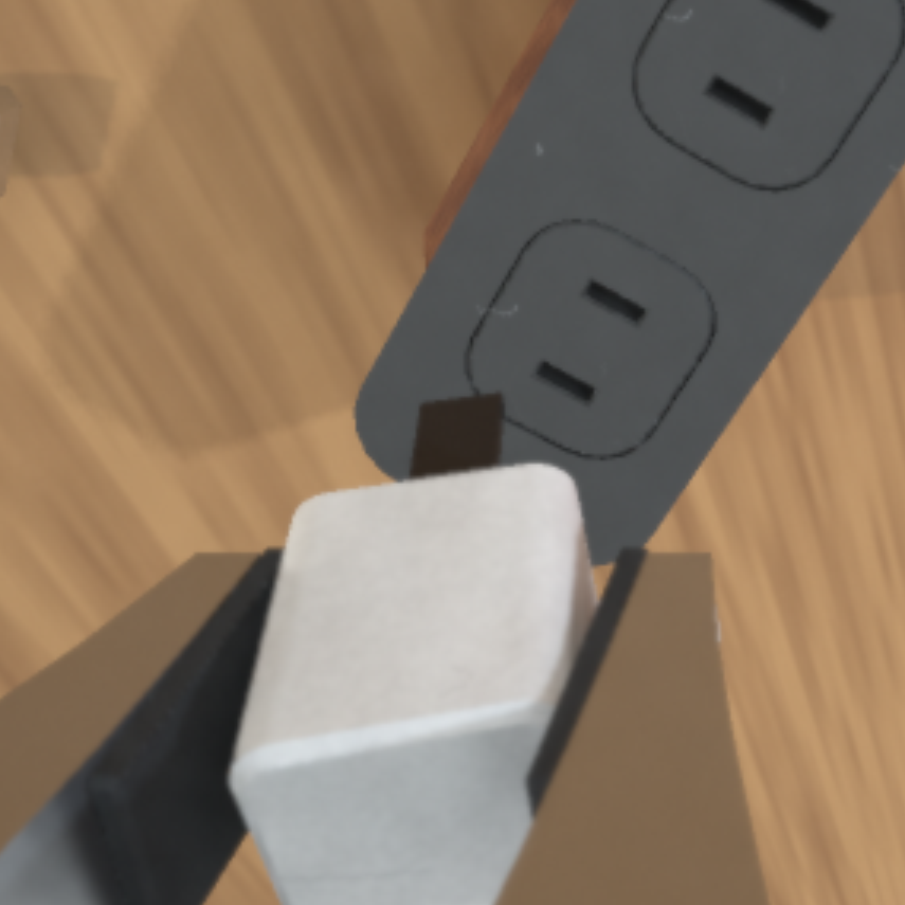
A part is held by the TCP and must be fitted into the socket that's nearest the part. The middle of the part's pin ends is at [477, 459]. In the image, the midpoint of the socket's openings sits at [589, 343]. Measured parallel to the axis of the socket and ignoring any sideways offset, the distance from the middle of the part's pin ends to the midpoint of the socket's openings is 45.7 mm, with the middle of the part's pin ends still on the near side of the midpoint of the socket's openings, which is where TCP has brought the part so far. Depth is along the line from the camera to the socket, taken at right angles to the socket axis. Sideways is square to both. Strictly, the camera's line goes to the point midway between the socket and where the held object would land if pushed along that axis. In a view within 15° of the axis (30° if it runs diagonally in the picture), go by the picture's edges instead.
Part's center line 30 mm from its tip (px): [447, 755]
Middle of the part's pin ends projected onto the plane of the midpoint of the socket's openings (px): [615, 236]
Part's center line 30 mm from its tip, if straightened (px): [320, 712]
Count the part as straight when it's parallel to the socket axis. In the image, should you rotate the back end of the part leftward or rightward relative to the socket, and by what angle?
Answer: Leftward, 16.7°
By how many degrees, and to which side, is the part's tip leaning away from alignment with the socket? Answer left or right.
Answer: 16.7 degrees, left
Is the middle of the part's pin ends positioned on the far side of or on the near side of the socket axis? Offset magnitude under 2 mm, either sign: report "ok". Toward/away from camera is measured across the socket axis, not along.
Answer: Near side
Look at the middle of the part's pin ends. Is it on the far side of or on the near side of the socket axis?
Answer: Near side
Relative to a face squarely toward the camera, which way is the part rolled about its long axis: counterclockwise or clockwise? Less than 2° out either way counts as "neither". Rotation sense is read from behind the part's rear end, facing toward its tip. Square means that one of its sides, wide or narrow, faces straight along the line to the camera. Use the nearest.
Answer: Counterclockwise
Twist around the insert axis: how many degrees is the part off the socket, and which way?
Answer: 33.5°, counterclockwise
